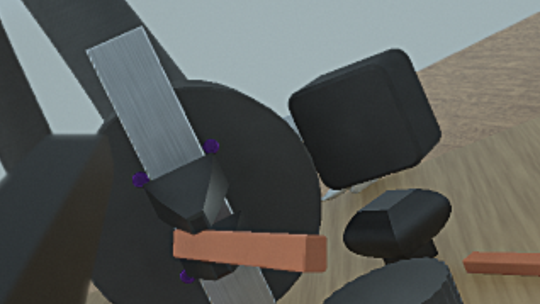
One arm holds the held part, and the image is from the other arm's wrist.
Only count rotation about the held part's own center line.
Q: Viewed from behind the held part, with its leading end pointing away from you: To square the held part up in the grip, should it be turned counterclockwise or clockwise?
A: Clockwise
